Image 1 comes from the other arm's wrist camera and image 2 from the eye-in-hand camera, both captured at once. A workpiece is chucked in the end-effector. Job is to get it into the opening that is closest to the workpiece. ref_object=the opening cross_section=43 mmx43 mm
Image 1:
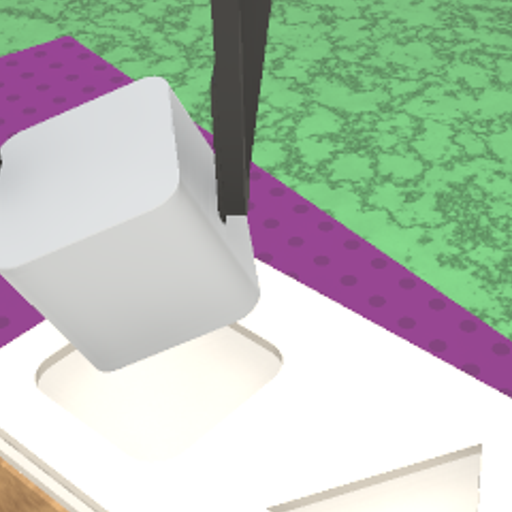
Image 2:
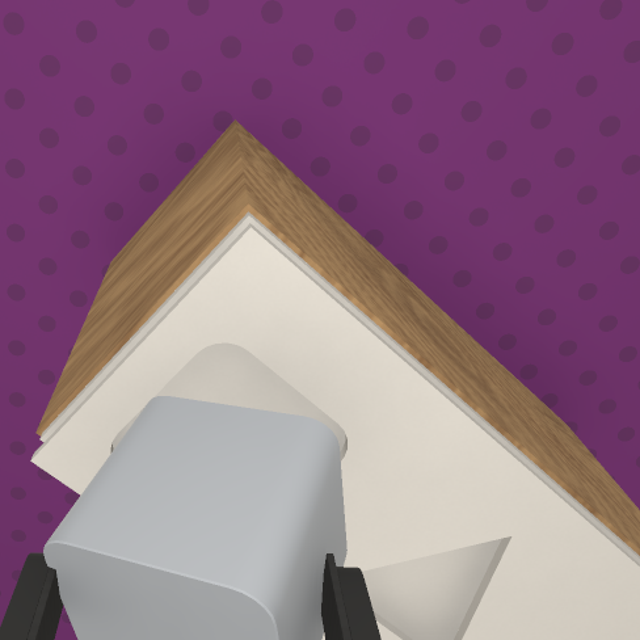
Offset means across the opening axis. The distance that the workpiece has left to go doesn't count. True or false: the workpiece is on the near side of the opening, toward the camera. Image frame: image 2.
True
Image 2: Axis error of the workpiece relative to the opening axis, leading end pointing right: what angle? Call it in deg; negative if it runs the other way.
22
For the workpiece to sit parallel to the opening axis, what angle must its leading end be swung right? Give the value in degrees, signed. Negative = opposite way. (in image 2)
-22
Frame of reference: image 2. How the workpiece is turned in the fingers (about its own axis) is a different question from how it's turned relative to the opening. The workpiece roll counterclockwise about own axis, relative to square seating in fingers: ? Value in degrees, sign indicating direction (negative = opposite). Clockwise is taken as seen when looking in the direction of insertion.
12
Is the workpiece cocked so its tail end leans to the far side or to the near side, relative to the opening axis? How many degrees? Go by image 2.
Far side, 10°
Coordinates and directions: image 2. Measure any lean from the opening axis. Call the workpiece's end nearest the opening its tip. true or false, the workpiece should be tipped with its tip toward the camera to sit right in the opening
false
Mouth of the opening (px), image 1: [160, 367]
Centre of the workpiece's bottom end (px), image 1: [170, 277]
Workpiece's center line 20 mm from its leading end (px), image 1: [123, 219]
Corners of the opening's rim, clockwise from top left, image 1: [19, 376], [164, 279], [297, 358], [155, 475]
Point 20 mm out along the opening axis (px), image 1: [152, 299]
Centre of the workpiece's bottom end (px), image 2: [246, 481]
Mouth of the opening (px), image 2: [228, 449]
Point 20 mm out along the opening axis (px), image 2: [229, 507]
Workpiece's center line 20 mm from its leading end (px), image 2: [207, 562]
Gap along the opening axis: 20.3 mm
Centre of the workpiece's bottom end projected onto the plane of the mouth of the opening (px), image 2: [243, 424]
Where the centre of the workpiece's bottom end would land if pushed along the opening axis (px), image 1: [177, 346]
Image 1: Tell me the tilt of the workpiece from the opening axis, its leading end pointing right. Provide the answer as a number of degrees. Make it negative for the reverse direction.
23
